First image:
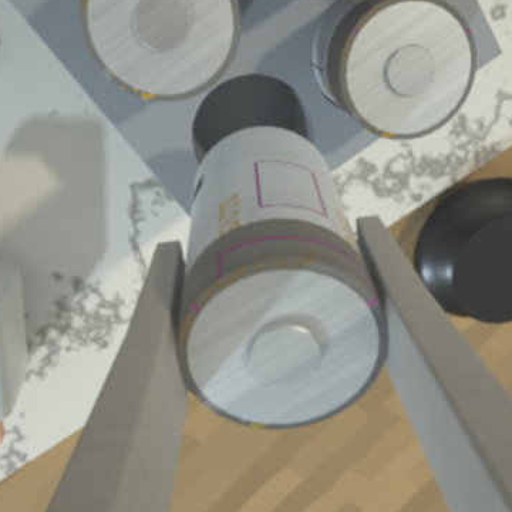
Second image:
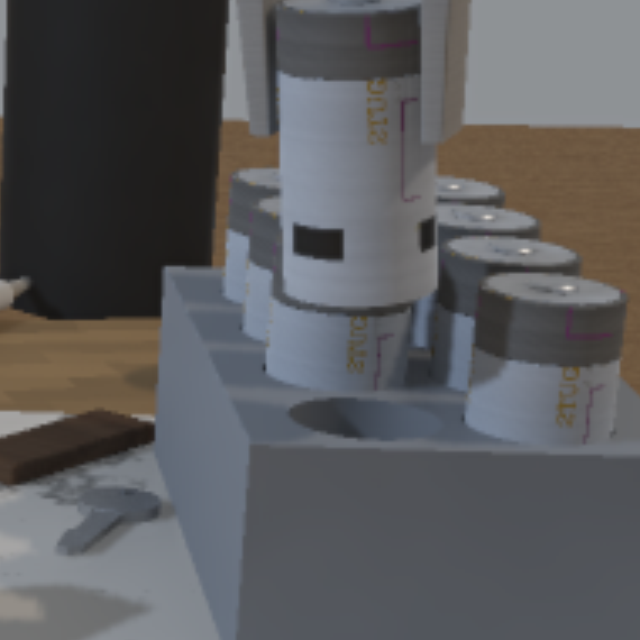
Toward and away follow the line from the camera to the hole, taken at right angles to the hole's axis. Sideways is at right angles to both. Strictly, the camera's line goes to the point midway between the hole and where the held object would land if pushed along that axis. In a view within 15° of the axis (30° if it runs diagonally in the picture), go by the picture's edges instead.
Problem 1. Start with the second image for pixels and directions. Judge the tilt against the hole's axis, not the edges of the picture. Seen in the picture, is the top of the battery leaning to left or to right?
left

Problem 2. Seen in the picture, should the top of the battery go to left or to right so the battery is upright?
right

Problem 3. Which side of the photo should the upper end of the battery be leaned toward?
The right.

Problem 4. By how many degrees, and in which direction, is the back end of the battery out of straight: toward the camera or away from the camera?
3°, toward the camera

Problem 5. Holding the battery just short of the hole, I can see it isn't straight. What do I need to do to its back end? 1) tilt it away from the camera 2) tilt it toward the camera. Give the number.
1

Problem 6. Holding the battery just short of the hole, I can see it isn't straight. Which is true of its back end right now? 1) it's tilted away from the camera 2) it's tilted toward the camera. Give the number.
2

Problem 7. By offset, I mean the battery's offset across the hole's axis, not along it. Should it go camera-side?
No.

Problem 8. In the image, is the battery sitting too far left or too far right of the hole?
Left
